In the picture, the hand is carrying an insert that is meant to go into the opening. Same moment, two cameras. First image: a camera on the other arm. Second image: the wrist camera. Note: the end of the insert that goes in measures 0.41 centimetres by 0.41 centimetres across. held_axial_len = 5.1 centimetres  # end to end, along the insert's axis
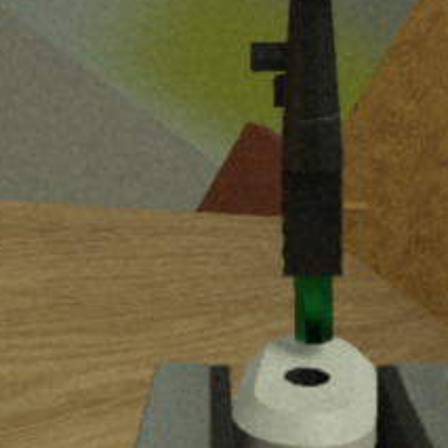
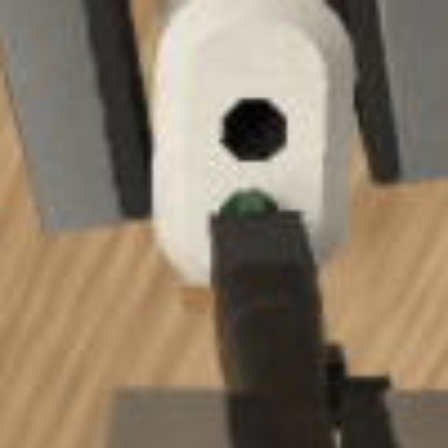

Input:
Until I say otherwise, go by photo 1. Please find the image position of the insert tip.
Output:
[314, 337]

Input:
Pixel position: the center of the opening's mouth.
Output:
[307, 376]

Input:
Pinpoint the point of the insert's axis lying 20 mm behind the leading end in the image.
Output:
[312, 156]

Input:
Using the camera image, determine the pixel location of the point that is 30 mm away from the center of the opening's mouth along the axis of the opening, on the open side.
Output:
[314, 86]

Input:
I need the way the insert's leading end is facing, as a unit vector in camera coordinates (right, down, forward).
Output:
[0.04, 0.97, 0.24]

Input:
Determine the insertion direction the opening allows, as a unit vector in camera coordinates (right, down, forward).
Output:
[0.00, 0.98, 0.21]

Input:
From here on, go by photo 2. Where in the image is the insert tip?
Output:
[248, 215]

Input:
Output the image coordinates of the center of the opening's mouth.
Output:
[254, 130]

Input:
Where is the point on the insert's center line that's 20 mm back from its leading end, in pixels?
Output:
[270, 330]

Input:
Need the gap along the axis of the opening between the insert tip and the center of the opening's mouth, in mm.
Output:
2.1

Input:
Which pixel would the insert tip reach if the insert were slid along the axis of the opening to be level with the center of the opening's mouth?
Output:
[247, 204]

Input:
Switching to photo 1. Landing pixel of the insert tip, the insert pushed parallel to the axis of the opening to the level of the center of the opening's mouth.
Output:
[313, 355]

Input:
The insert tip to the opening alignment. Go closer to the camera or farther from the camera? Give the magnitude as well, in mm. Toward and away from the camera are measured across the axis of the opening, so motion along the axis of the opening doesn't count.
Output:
5.5 mm closer

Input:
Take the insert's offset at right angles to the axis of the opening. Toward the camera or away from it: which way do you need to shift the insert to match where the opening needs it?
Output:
Toward

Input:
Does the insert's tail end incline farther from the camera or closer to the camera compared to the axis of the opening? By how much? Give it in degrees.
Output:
2 deg closer

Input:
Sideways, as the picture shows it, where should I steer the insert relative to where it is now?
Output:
Further left

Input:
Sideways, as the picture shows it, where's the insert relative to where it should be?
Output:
Too far right

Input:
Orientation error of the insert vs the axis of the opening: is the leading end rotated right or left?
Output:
right

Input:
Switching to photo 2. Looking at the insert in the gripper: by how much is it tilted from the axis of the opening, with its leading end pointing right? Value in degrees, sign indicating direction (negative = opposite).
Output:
-2
